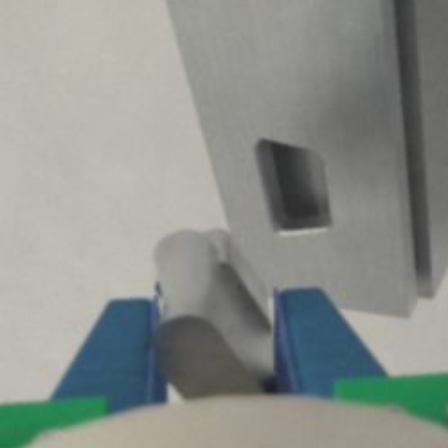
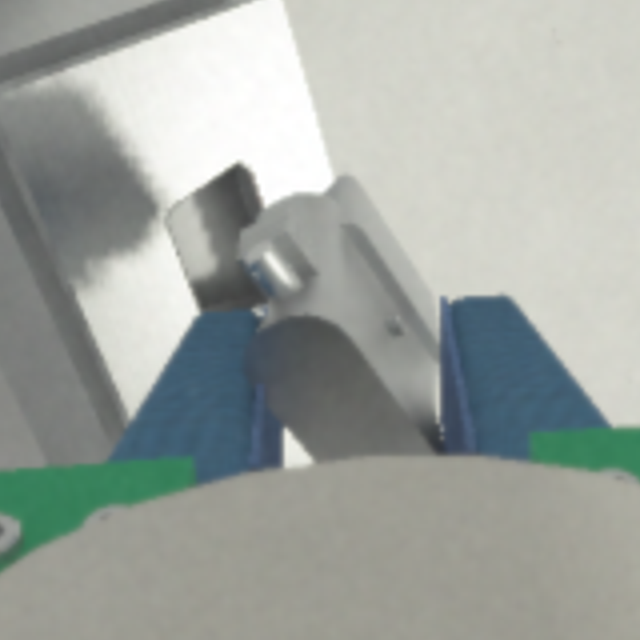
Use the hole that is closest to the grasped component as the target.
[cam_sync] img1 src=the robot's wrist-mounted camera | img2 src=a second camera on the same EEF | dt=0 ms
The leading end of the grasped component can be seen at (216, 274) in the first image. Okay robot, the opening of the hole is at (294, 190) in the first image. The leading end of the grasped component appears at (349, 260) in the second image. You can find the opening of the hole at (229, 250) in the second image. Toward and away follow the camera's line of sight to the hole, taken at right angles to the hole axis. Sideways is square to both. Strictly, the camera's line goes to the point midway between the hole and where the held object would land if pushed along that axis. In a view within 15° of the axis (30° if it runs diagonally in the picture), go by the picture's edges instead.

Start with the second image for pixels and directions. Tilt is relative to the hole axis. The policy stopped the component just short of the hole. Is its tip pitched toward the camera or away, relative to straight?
Its tip is pitched away from the camera.
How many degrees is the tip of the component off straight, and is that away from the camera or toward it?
19°, away from the camera
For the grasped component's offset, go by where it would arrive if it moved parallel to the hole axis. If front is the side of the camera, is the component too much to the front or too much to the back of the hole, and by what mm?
Too much to the back, 1.4 mm.
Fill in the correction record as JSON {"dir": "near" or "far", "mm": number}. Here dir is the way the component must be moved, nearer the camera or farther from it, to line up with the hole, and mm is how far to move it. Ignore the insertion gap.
{"dir": "near", "mm": 1.4}
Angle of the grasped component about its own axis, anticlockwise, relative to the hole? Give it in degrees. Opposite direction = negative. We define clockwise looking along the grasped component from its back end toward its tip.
18
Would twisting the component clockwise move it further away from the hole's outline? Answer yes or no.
No
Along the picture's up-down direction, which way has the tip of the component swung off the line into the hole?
Upward
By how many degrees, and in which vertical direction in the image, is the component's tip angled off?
27° up
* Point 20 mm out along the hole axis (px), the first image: (248, 251)
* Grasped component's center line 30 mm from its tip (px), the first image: (223, 380)
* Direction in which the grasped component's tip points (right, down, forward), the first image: [-0.10, -0.57, 0.82]
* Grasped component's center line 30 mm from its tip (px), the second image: (359, 416)
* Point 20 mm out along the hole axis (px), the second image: (303, 288)
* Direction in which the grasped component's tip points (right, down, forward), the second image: [-0.10, -0.57, 0.82]
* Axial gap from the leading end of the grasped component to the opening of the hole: 24.2 mm
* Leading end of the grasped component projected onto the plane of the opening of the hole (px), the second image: (255, 218)
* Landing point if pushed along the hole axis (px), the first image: (273, 200)
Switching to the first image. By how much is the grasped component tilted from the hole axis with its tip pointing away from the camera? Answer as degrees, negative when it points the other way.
26
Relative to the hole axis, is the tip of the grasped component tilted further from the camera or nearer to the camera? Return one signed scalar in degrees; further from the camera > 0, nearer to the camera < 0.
26
